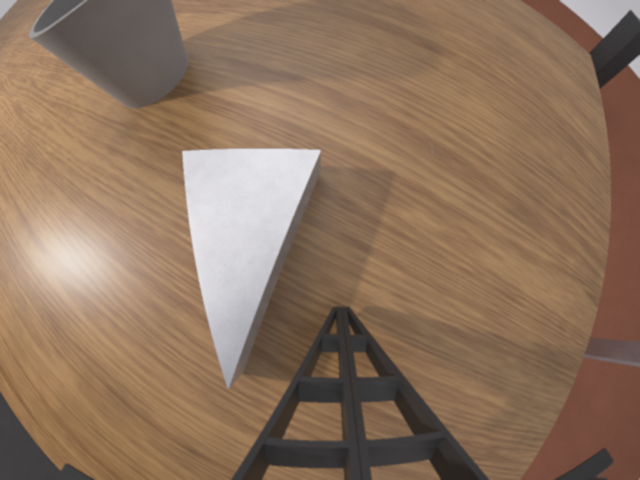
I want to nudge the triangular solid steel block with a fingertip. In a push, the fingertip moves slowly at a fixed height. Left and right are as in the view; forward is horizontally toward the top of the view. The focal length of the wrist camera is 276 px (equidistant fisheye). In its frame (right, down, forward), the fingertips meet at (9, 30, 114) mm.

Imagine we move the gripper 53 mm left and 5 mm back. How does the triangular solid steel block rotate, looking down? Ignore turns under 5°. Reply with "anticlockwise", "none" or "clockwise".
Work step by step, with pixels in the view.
The push goes from (340, 311) to (218, 318).
In the view, it goes mostly left.
The center of mass is at (243, 230).
The push's line passes below the center of mass.
Pushing left, below the center of mass, turns it clockwise.
Answer: clockwise
